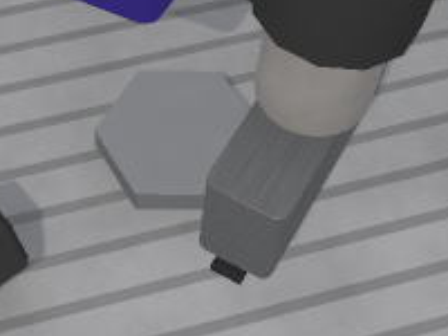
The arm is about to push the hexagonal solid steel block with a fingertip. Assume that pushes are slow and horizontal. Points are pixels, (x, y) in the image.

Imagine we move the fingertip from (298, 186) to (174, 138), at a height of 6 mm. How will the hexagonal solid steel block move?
It slides along with almost no turn.
